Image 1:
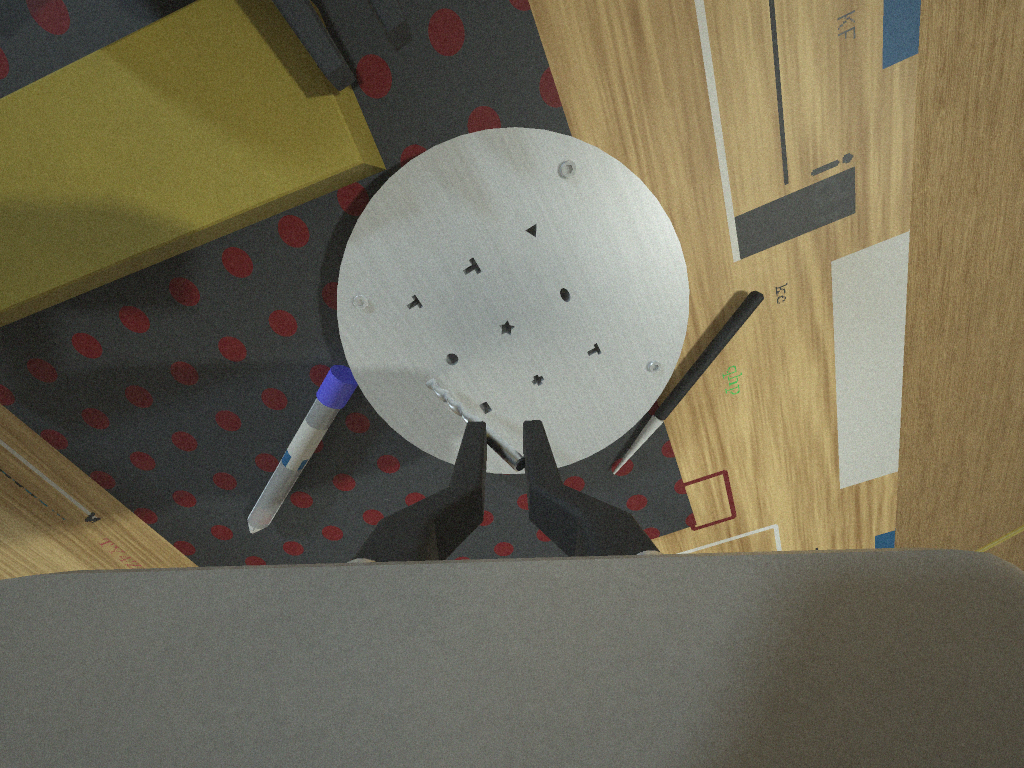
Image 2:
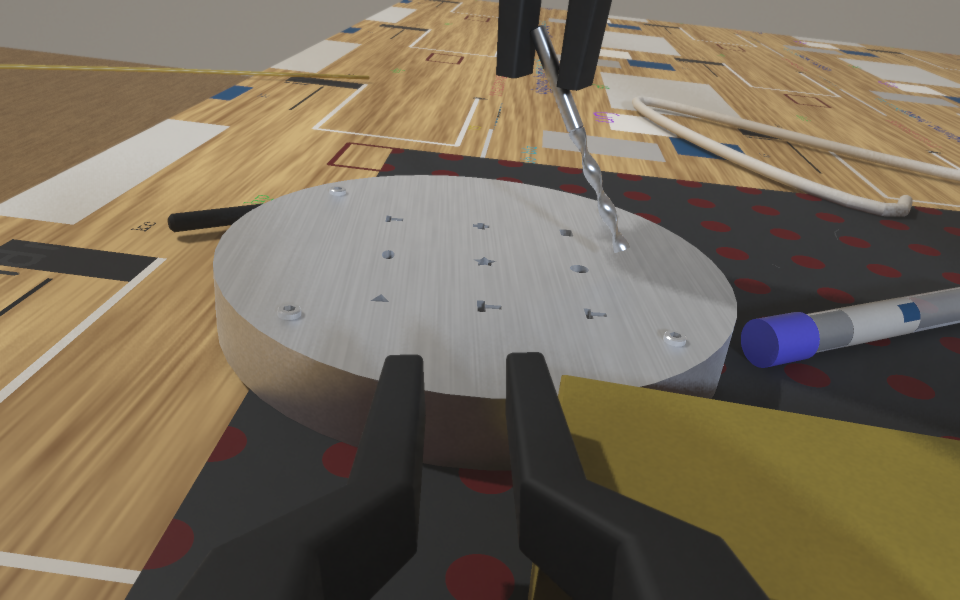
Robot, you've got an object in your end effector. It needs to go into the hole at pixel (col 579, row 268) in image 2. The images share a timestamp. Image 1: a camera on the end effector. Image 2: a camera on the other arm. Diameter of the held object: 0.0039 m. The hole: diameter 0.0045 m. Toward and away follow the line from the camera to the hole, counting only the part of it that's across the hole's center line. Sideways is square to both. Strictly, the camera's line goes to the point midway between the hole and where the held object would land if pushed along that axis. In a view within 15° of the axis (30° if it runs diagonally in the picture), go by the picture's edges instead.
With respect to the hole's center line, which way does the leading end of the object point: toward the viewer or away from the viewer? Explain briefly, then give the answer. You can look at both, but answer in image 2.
If it were straight, the object would be seen about 69° from end-on
It's seen about 82° from end-on
Its rear end leans 82 - 69 = 13° away from the viewer, so its leading end points toward the viewer
So: Toward
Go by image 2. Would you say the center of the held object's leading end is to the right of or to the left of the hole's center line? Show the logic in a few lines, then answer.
Leading end at x=622, y=250, hole at x=579, y=268
Gap along the axis ≈ 4.8 mm
Pushed straight in, it lands at x=618, y=268
Its miss has a component of 38.6 px to the right
Scale that way ≈ 4.3 px/mm
Offset = 38.6 / 4.3 = 9.0 mm
So: Right
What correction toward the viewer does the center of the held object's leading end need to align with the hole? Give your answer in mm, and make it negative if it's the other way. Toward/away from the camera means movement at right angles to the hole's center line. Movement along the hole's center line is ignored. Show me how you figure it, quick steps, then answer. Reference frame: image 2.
Image 2: leading end at x=622, y=250, hole at x=579, y=268
Image 1: leading end at x=430, y=382, hole at x=451, y=359
Let g be the gap along the axis, d the offset away from image 2's camera, and s the offset to the right in image 2
s ≈ 9.0 mm
In image 2 it looks 6.0 mm out along the axis: 0.92 g + 0.4 d - 0.01 s = 6.0
In image 1 it looks 9.8 mm out along the axis: 0.38 g + 0.75 d + 0.53 s = 9.8
Solving: g = 4.7 mm, d = 4.3 mm
So: 4.3
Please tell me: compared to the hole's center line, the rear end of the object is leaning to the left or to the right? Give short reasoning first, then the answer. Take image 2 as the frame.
Leading end at x=622, y=250
50 mm back along its center line: x=543, y=45
If it were straight, that would be at x=666, y=25
The difference has a component of 120.7 px to the left
At about 4.68 px/mm, that's 120.7 / 4.68 = 25.8 mm
Its rear end leans asin(25.8 / 50) = 31° that way, so its leading end points to the right
So: Left
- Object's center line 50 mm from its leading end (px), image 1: x=511, y=457
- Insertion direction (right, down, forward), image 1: [-0.03, -0.45, 0.89]
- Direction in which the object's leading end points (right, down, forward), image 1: [-0.57, -0.40, 0.72]
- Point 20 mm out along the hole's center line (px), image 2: x=593, y=187
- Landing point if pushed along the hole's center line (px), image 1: x=432, y=376
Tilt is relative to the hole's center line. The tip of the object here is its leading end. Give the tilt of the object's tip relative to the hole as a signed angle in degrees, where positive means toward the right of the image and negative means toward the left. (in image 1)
-31°
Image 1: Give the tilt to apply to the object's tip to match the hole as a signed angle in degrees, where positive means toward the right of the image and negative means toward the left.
+31°
